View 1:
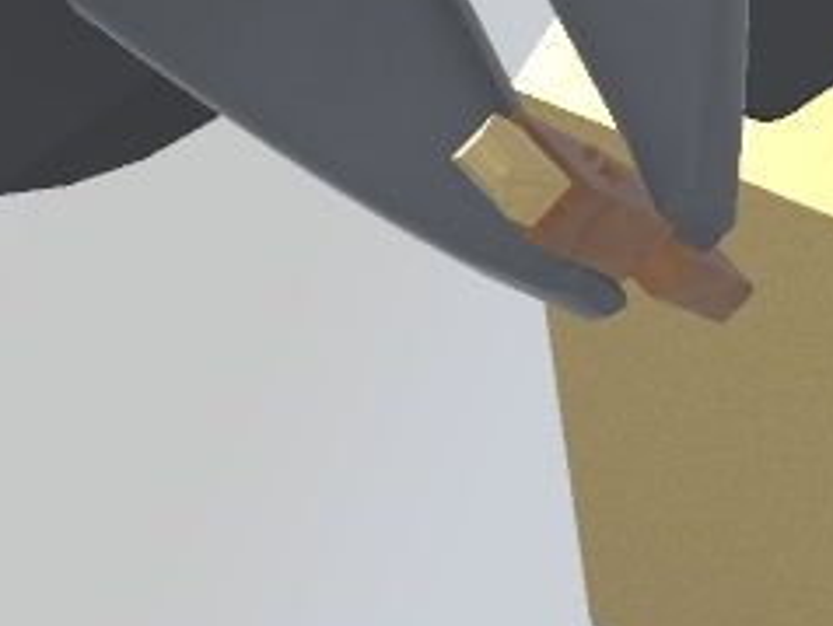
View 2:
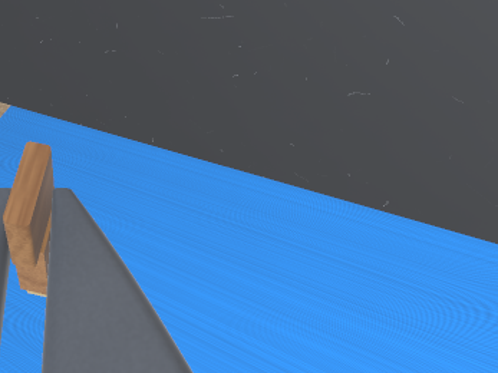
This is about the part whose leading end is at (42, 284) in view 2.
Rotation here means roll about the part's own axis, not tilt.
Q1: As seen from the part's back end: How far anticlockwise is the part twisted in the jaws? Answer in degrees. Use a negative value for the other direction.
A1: -12
